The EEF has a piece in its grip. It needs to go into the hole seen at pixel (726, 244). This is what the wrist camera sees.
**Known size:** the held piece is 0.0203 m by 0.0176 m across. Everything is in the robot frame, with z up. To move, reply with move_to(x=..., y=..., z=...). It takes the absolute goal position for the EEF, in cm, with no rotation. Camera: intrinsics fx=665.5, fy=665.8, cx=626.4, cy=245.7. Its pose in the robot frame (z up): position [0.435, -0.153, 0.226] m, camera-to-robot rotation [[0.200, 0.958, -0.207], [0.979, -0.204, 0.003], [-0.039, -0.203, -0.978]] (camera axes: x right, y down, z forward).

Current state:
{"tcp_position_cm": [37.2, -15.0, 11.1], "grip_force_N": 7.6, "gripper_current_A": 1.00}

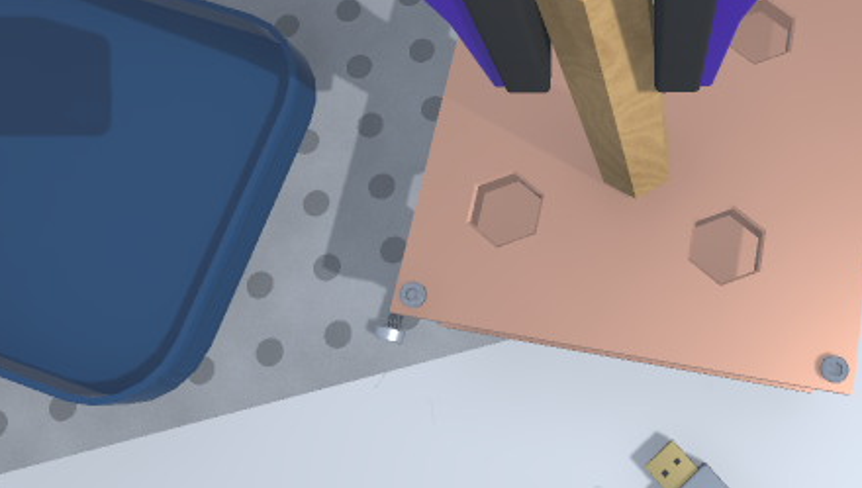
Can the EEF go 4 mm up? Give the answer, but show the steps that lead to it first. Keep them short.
Now at [37.2, -15.0, 11.1]
Move by [0.0, 0.0, 0.4]
x: 37.2 + 0.0 = 37.2
y: -15.0 + 0.0 = -15.0
z: 11.1 + 0.4 = 11.5
Final answer: move_to(x=37.2, y=-15.0, z=11.5)

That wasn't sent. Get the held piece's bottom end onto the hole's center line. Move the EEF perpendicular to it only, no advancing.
move_to(x=39.8, y=-13.1, z=11.1)
